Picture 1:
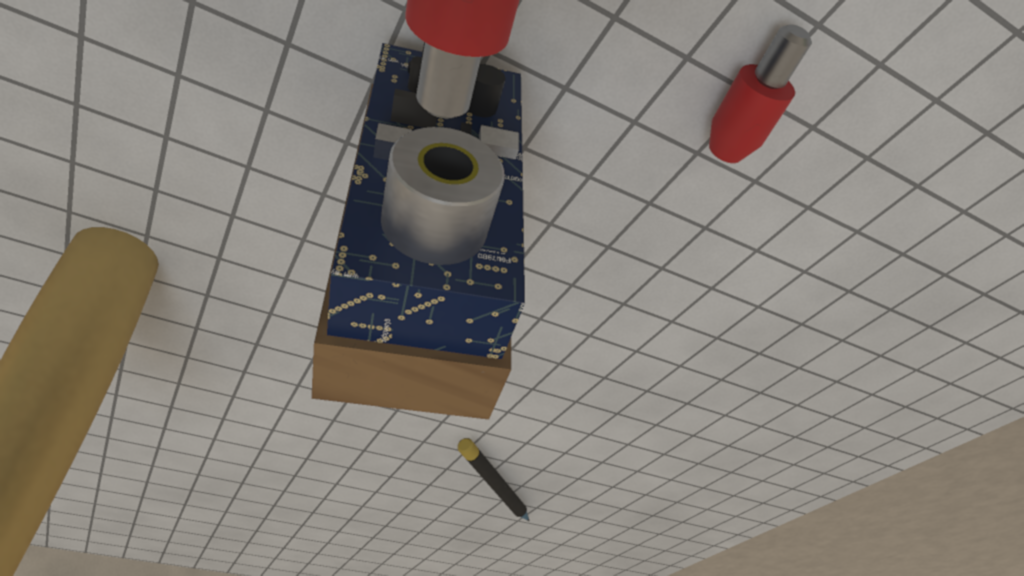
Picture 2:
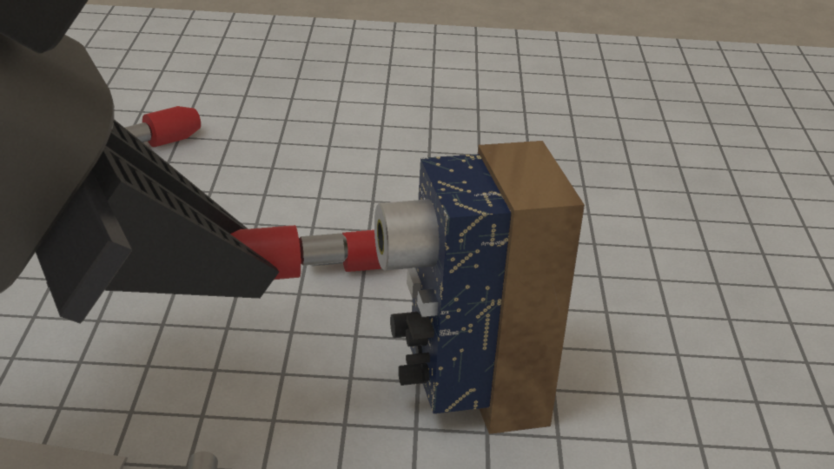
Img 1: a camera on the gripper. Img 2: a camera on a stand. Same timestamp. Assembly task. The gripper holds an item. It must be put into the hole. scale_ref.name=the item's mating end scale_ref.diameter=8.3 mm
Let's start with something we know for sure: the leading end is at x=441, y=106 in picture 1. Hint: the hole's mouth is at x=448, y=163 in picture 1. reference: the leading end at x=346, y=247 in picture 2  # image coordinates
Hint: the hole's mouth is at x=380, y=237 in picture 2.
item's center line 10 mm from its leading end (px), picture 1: x=453, y=50
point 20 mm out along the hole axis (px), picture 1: x=471, y=60
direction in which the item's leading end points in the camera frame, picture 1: [-0.25, 0.62, 0.75]
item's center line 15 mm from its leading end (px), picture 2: x=293, y=251
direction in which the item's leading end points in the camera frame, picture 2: [0.97, -0.08, 0.21]
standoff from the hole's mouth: 11 mm
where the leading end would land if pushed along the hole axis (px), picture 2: x=382, y=244
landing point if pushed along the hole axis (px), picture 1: x=431, y=157

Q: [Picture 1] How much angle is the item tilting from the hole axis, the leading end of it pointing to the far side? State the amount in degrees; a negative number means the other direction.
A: 0

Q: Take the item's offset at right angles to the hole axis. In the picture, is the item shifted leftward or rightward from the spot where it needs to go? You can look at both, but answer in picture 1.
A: It's shifted leftward.

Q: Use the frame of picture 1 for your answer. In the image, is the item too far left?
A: Yes

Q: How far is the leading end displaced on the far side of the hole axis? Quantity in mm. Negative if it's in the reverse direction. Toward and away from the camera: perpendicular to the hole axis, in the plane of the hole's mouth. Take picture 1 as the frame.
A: 0
